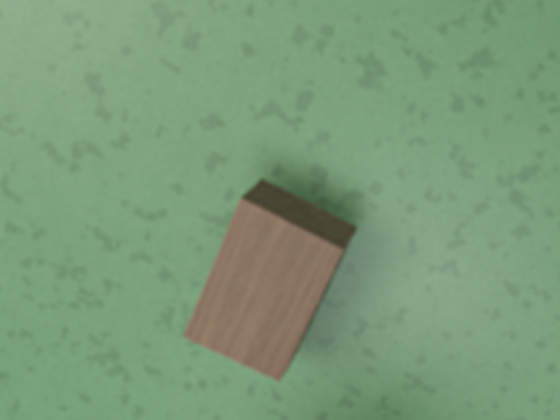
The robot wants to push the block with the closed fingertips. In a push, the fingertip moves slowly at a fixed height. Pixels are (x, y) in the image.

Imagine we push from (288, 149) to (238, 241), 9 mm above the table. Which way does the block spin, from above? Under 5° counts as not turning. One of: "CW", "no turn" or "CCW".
CCW
